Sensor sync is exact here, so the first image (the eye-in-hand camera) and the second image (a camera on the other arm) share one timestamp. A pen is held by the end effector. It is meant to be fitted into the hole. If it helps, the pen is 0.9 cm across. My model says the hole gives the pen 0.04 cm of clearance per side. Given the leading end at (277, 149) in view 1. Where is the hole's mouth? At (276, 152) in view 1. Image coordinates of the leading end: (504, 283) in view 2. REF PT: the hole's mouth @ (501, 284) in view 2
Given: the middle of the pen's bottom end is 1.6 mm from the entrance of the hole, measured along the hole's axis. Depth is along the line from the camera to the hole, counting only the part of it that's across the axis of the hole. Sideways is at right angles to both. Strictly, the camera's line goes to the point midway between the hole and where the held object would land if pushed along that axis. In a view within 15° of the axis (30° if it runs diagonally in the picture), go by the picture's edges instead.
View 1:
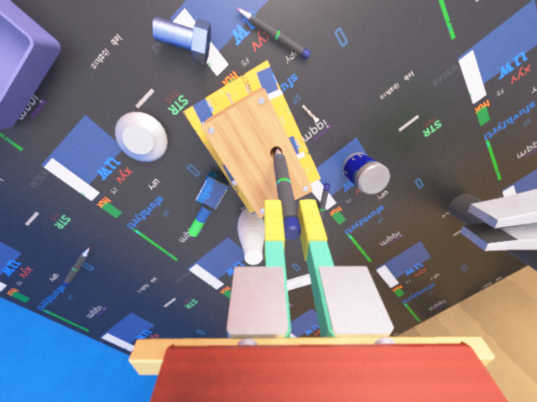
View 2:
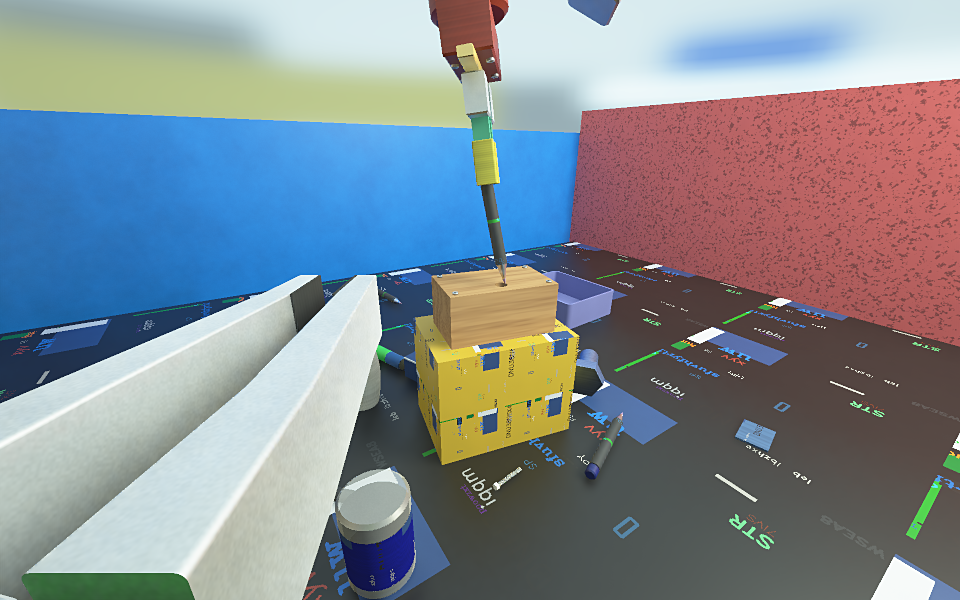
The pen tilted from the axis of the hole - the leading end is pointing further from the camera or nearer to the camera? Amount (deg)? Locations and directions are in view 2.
nearer, 3.9°
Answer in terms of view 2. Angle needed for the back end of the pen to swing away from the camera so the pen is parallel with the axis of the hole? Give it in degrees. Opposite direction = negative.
-3.9
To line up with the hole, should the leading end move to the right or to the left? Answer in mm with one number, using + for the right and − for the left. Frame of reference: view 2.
-3
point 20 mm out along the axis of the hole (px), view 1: (280, 160)
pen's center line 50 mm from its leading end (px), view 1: (284, 188)
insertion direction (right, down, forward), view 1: [-0.10, -0.46, 0.88]
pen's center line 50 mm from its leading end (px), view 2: (492, 216)
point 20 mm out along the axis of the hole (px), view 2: (501, 259)
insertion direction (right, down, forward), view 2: [-0.01, 0.92, 0.38]
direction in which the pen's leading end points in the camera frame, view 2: [0.19, 0.93, 0.30]
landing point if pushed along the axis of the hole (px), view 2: (504, 285)
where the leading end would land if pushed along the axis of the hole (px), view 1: (277, 148)
